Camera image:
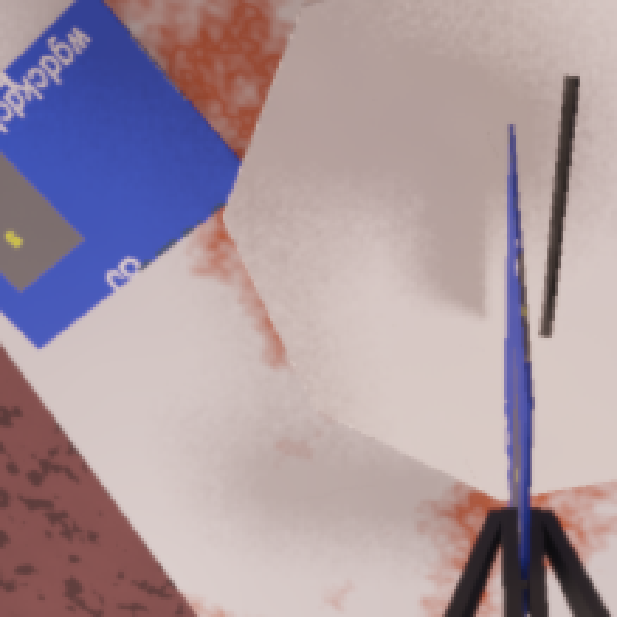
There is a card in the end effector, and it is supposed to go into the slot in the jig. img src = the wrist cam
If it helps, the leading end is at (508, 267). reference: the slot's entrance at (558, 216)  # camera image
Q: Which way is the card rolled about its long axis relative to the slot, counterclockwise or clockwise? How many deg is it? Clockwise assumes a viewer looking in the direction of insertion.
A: counterclockwise, 3°
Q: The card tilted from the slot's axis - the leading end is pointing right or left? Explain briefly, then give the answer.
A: Leading end at (508, 267)
50 mm back along its center line: (516, 420)
If it were straight, that would be at (461, 414)
The difference has a component of 54.4 px right
At about 6.68 px/mm, that's 54.4 / 6.68 = 8.1 mm
Its rear end leans asin(8.1 / 50) = 9° that way, so its leading end points left
=> left
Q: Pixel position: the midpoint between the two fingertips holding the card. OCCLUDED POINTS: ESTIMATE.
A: (520, 519)
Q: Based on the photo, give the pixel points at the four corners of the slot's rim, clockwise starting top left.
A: (564, 74), (580, 76), (552, 338), (538, 336)
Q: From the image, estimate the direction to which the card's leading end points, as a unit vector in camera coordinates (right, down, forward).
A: [-0.02, -0.60, 0.80]
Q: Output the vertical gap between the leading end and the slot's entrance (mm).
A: 24.9 mm
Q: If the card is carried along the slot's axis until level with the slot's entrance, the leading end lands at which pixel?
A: (526, 212)
